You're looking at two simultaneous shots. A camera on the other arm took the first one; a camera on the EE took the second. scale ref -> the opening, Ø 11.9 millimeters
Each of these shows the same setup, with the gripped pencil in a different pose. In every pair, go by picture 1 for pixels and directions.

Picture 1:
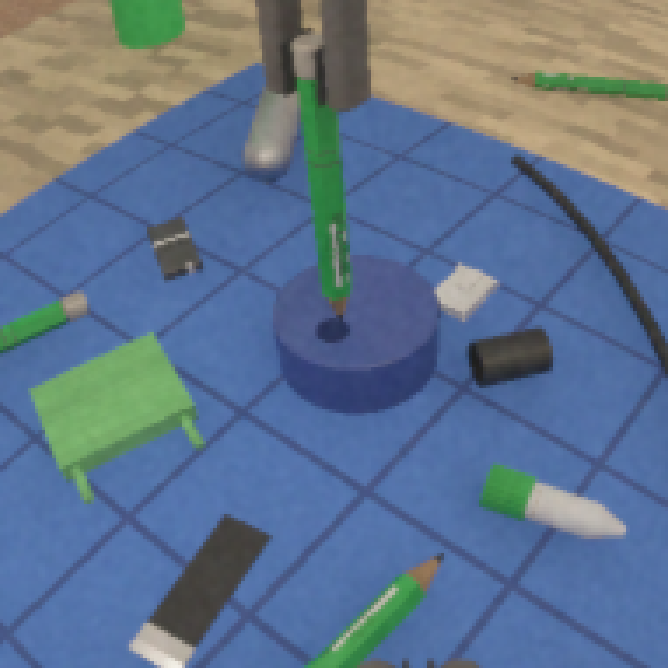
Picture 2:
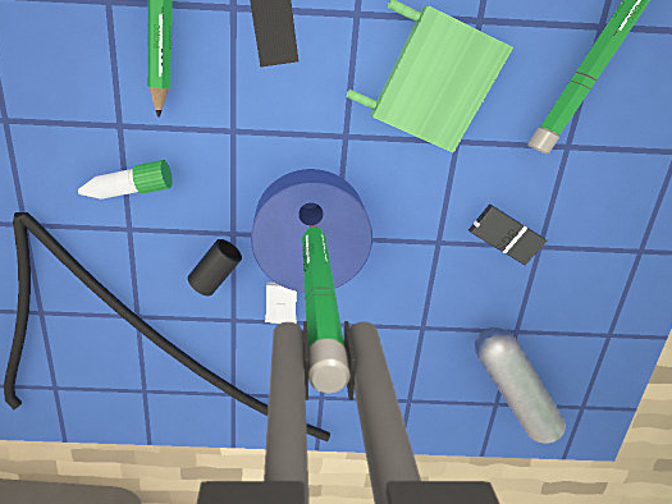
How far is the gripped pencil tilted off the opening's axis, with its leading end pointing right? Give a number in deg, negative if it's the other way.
1
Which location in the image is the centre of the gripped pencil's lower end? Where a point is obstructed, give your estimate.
(340, 319)
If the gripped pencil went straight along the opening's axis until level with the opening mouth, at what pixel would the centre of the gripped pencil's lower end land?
(340, 319)

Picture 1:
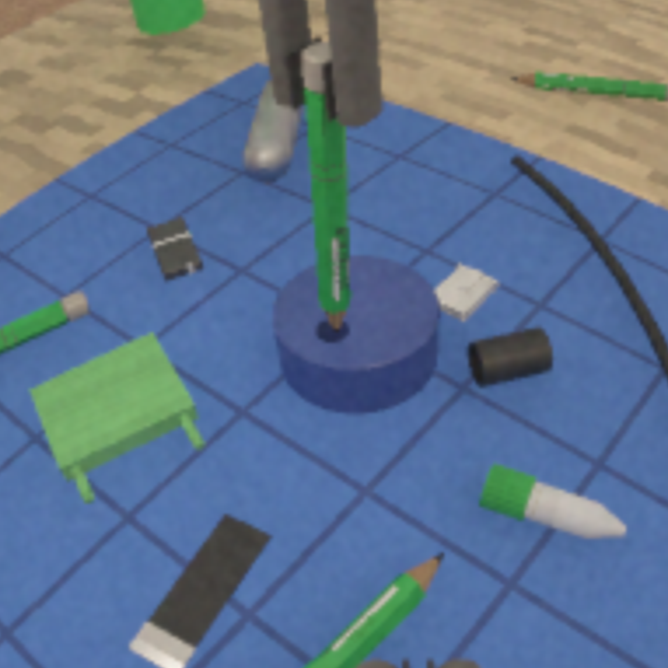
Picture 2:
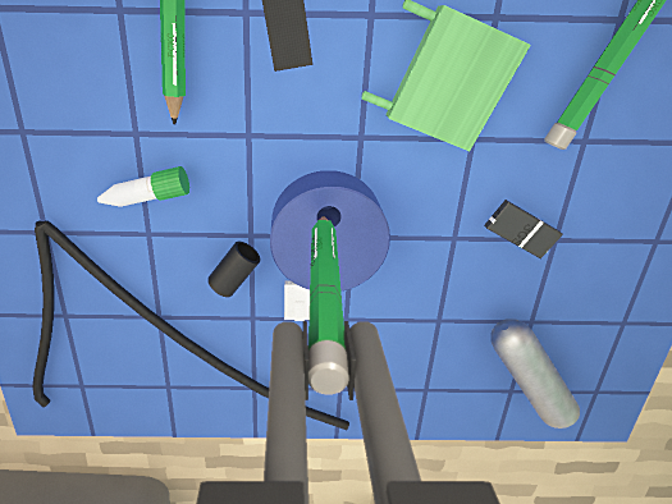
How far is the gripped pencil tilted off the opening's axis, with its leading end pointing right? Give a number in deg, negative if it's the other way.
-2
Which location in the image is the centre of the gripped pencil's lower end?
(336, 331)
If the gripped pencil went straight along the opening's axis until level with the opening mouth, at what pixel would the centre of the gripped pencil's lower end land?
(337, 335)

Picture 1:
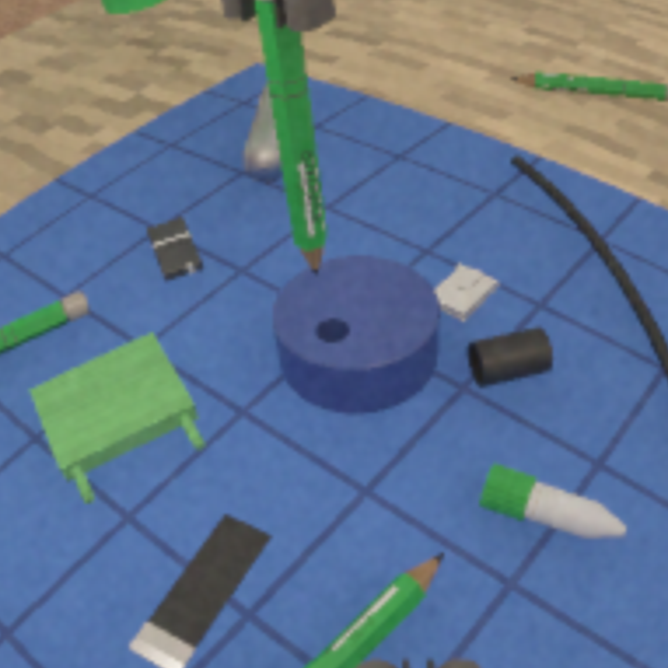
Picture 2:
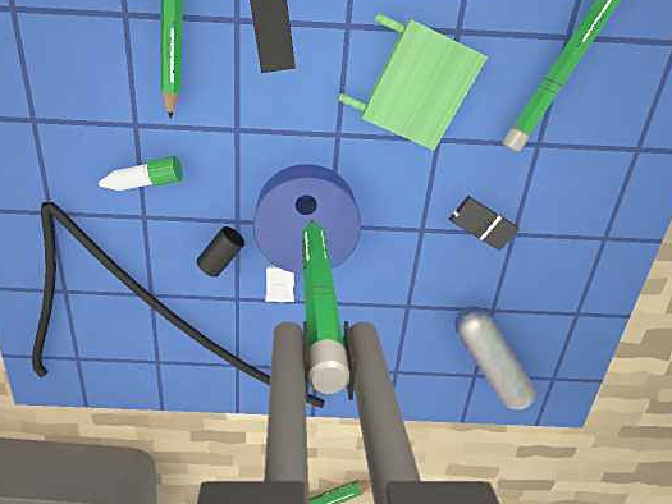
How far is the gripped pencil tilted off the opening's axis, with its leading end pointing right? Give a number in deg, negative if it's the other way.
2
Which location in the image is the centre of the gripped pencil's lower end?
(316, 274)
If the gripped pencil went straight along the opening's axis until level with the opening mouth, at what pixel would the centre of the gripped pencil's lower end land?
(322, 332)

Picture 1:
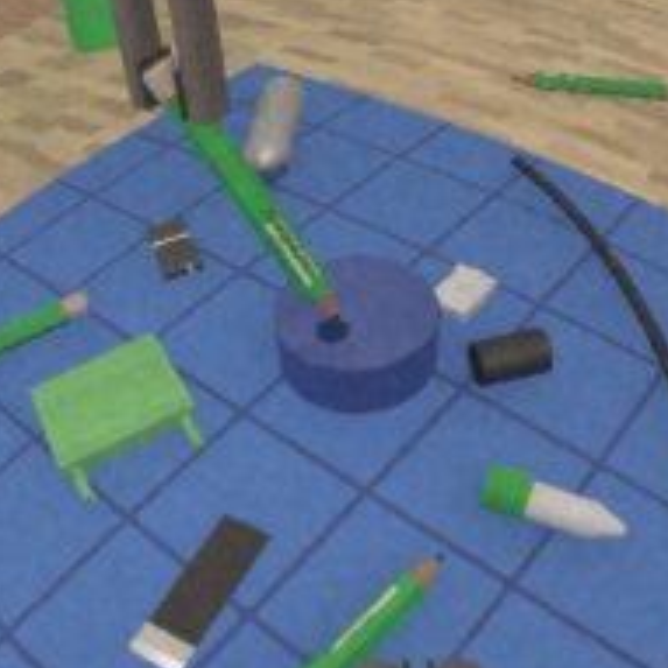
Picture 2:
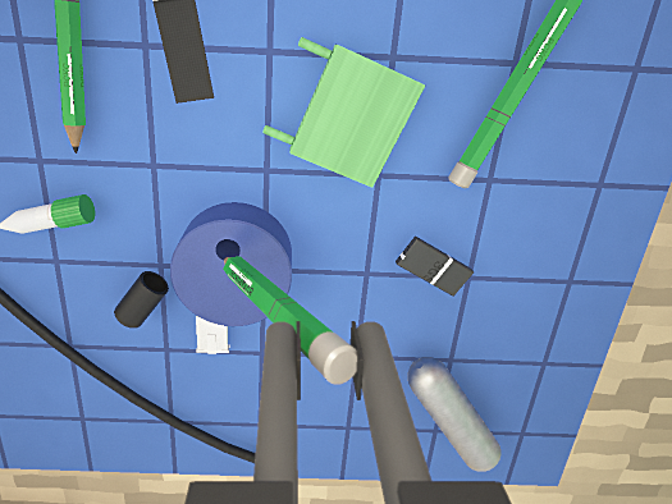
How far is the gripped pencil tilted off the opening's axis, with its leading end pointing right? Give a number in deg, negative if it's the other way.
26
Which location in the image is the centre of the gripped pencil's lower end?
(338, 319)
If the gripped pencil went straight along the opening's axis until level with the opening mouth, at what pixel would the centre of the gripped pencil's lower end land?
(339, 327)

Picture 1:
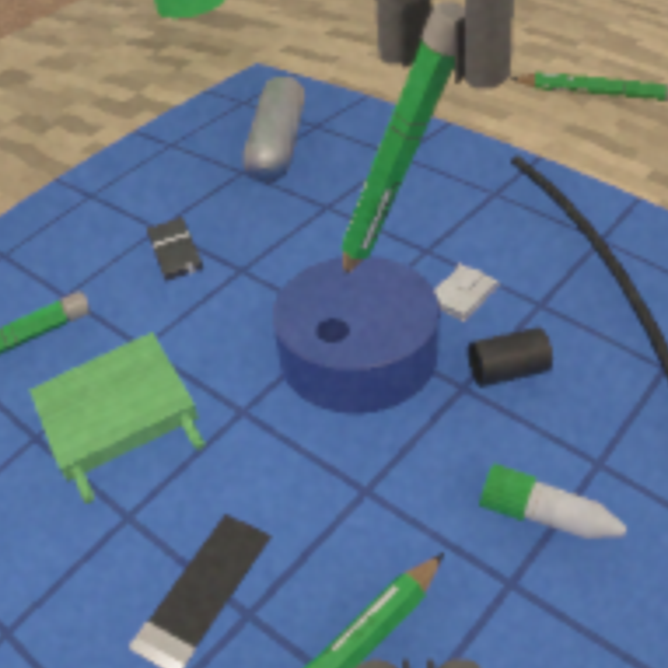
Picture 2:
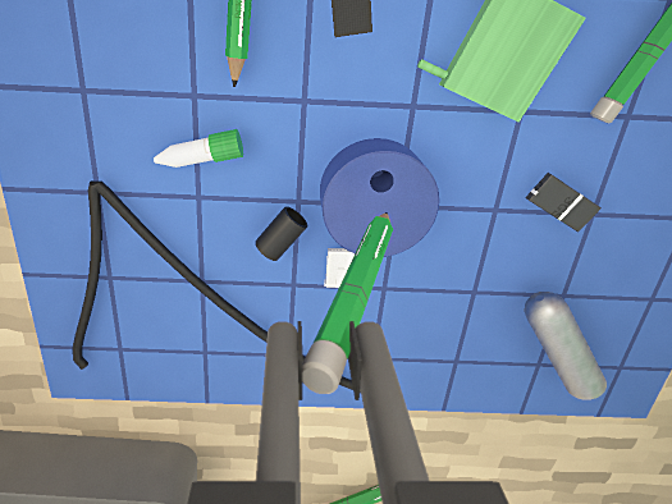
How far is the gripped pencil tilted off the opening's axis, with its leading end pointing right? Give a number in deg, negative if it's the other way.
-16
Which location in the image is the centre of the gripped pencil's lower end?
(345, 274)
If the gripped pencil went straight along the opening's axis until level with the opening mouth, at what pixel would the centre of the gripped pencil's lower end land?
(348, 318)

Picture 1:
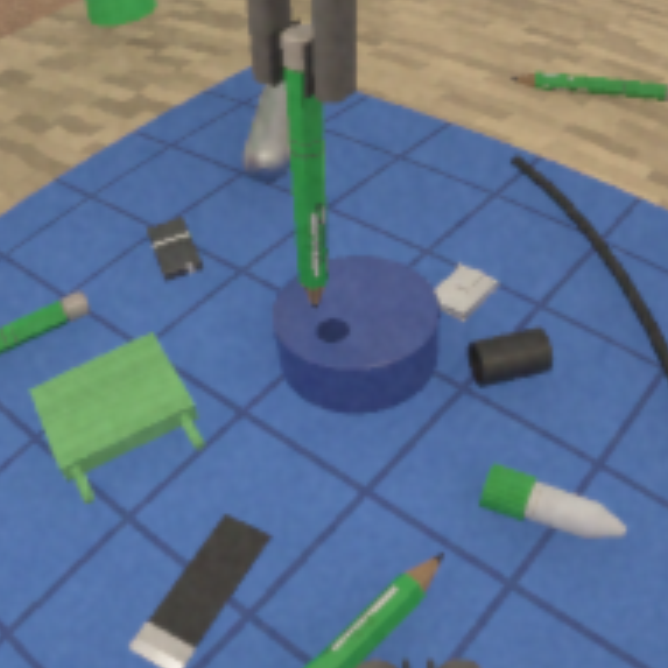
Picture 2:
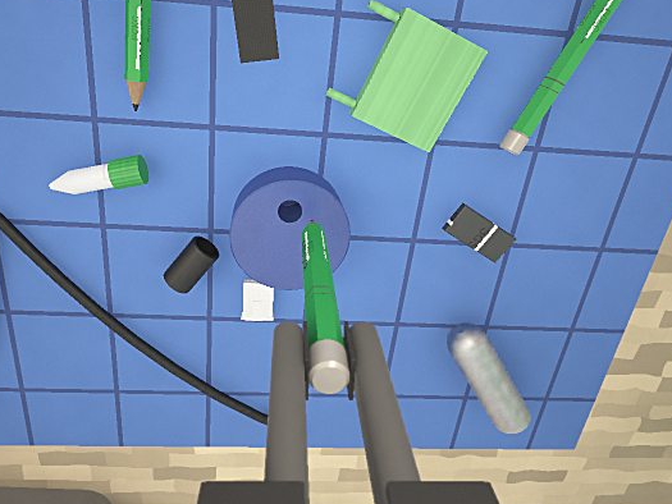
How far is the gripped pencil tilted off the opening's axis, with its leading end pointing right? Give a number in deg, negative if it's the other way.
-2
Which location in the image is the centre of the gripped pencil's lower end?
(315, 308)
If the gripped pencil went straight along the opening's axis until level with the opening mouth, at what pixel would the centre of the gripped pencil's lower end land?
(315, 312)
